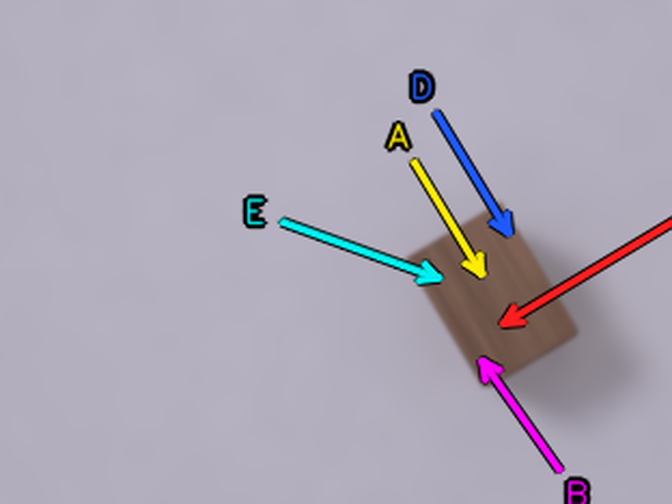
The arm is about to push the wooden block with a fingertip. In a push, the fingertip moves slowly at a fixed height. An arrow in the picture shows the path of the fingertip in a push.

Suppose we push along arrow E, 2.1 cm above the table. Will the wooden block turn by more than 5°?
No
